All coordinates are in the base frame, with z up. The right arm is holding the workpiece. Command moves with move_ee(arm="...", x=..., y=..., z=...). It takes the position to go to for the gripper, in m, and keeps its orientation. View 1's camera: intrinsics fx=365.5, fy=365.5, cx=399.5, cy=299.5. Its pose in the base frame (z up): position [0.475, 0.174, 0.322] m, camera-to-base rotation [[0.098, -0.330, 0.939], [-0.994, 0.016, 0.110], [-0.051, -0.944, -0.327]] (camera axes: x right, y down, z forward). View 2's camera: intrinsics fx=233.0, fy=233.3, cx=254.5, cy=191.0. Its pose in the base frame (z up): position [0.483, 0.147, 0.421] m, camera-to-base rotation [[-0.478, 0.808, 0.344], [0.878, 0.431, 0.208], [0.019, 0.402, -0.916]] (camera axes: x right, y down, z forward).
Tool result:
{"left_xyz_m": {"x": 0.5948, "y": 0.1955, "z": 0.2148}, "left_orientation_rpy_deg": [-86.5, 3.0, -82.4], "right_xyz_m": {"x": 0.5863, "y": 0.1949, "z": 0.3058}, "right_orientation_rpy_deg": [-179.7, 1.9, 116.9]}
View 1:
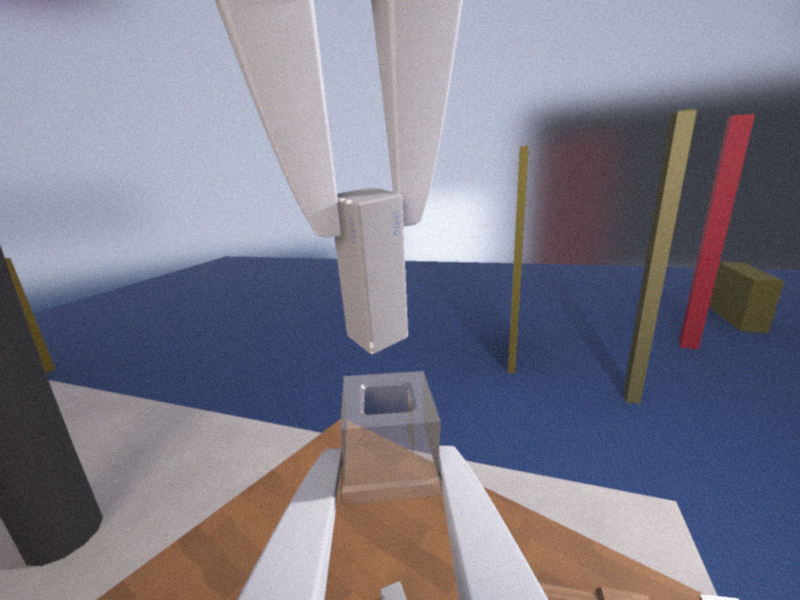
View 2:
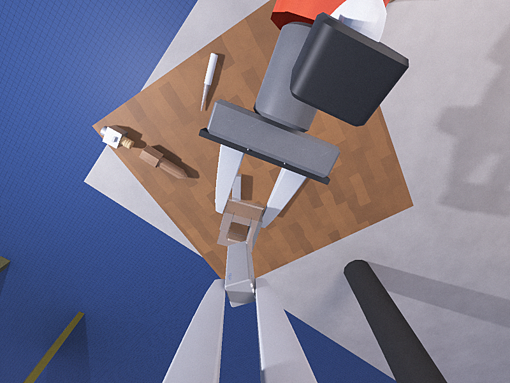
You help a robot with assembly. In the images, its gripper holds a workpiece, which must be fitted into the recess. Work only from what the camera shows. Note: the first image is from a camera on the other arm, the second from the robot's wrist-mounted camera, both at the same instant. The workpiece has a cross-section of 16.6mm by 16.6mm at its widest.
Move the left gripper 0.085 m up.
move_ee(arm="left", x=0.5948, y=0.1955, z=0.2998)
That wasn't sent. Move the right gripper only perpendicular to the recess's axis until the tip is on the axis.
move_ee(arm="right", x=0.5870, y=0.1918, z=0.3057)
